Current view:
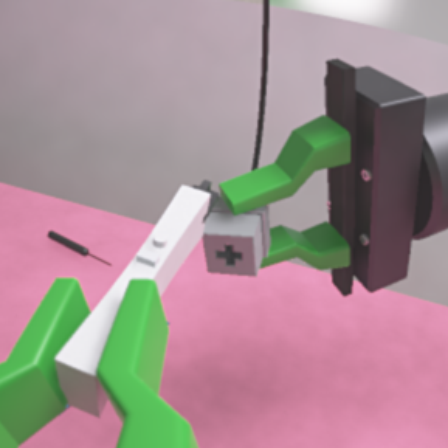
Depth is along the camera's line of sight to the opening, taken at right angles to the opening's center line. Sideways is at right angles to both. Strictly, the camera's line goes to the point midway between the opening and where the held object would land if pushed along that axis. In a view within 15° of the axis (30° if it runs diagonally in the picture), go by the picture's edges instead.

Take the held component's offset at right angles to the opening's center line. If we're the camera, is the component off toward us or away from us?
toward us
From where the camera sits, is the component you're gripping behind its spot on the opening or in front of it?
In front
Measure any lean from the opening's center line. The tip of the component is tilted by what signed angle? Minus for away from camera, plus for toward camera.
-2°
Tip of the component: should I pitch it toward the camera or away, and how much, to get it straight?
Toward, 2°
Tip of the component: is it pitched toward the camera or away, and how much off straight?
Away, 2°
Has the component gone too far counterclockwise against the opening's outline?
No
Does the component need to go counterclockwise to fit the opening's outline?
Yes
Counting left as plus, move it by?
-16.7 mm
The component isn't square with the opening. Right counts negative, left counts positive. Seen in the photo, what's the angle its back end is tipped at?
4°
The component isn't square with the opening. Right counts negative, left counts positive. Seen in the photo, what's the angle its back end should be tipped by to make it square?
-4°
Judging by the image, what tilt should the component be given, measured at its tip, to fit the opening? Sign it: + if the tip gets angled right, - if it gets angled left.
-4°
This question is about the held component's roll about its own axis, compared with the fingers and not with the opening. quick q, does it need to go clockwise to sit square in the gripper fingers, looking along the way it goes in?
no
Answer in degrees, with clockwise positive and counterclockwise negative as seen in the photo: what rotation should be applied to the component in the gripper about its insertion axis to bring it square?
-16°
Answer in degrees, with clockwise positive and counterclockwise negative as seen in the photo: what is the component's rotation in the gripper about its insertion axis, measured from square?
+16°
